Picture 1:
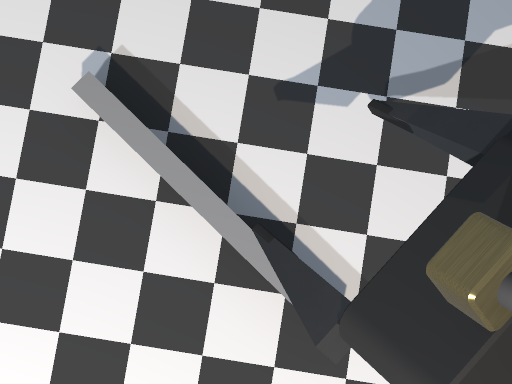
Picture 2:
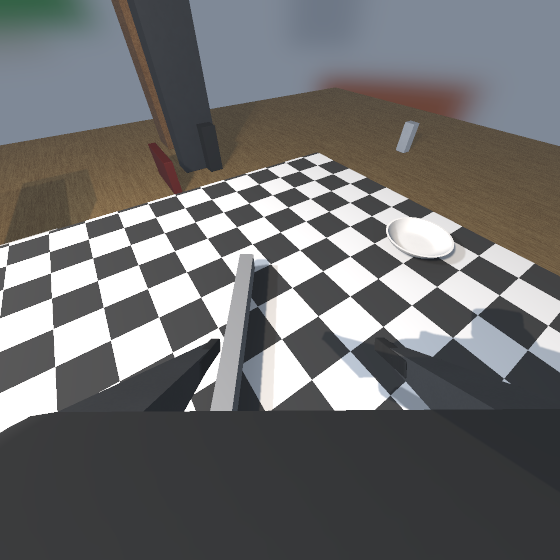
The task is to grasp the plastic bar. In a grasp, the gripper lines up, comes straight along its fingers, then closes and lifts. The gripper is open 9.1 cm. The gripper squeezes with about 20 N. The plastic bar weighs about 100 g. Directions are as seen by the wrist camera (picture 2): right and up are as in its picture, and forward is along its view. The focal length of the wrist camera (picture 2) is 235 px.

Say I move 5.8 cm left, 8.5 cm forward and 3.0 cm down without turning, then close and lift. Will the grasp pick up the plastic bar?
Yes.

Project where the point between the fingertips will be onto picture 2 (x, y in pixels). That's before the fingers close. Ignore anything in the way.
(230, 351)

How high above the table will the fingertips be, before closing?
2.2 cm

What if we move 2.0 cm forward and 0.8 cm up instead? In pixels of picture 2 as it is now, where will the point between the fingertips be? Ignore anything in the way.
(295, 324)

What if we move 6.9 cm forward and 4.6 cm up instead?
(291, 271)

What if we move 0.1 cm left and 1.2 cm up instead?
(295, 324)

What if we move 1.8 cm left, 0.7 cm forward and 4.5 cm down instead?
(267, 413)
